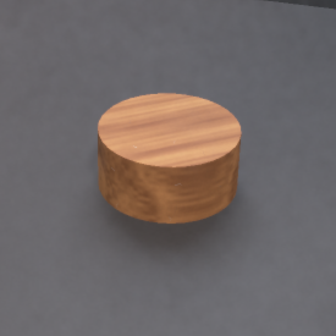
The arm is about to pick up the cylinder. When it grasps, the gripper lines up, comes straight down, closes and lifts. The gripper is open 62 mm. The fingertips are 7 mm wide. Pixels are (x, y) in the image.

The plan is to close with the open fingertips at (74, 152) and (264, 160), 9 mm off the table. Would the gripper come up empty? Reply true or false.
false
